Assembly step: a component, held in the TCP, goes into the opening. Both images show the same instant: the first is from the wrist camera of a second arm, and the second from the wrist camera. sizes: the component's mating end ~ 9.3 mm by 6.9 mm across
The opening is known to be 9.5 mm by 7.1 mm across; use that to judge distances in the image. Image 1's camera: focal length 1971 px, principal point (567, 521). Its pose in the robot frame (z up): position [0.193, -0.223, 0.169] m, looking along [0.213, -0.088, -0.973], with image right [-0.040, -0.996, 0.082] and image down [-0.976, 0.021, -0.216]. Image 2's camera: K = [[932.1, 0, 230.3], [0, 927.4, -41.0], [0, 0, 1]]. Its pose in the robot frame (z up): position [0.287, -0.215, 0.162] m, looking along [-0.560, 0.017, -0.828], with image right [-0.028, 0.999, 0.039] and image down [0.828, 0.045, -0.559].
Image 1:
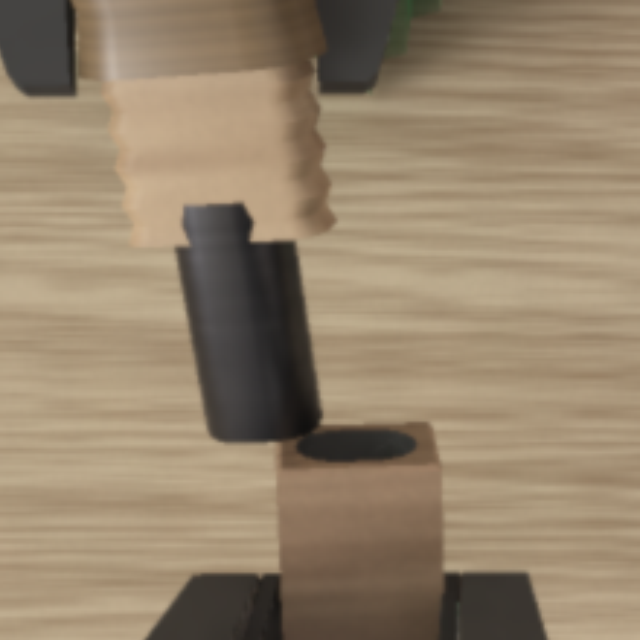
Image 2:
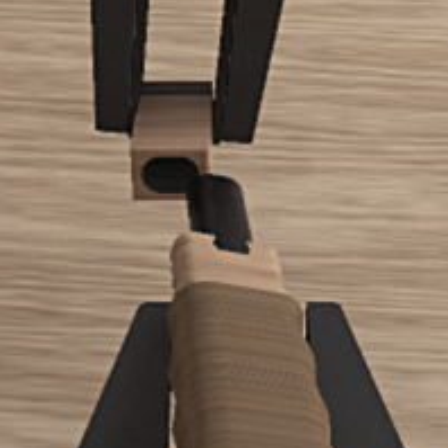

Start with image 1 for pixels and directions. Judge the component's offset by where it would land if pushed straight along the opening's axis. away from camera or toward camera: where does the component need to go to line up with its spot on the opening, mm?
toward camera, 2.7 mm

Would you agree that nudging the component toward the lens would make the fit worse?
No

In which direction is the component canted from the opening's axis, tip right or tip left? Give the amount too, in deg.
right, 6 degrees

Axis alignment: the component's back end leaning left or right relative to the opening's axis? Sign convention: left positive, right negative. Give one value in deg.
6

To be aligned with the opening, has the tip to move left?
no

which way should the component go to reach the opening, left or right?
right

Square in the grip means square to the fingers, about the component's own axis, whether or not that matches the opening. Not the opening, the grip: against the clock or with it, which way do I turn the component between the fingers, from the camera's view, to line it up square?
against

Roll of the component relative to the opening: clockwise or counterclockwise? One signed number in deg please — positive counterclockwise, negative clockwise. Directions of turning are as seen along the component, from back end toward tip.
-17

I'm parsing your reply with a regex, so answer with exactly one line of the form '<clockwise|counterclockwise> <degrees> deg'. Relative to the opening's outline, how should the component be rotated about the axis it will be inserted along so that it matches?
counterclockwise 17 deg
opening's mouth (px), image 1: (356, 445)
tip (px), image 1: (266, 428)
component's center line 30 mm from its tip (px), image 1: (202, 45)
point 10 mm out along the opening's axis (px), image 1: (353, 322)
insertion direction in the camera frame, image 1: [-0.02, 0.92, 0.39]
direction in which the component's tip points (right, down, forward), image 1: [0.10, 0.92, 0.39]
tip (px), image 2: (214, 192)
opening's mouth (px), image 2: (170, 175)
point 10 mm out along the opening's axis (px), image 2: (166, 212)
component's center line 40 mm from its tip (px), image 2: (244, 386)
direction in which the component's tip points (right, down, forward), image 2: [-0.11, -0.36, 0.93]
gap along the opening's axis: 0.6 mm
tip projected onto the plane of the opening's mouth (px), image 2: (214, 189)
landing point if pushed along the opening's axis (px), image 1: (266, 435)

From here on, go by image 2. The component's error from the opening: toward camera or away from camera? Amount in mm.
Away from camera, 2.3 mm.

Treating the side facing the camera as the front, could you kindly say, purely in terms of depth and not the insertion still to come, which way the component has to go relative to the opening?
Toward the front
